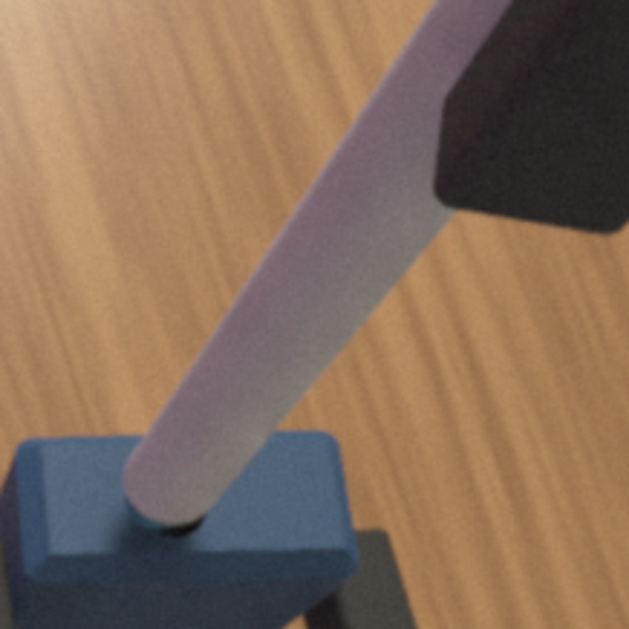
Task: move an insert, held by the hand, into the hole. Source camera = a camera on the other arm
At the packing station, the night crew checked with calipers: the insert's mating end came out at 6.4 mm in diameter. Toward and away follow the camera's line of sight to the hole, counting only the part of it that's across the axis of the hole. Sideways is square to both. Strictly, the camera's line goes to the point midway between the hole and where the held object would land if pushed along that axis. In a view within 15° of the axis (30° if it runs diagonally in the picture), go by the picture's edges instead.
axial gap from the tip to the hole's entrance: 0 mm
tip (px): (154, 503)
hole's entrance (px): (173, 508)
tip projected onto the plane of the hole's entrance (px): (153, 504)

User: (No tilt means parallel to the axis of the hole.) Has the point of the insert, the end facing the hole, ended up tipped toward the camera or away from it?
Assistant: Away from it

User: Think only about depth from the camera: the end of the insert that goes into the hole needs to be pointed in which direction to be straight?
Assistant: Toward the camera
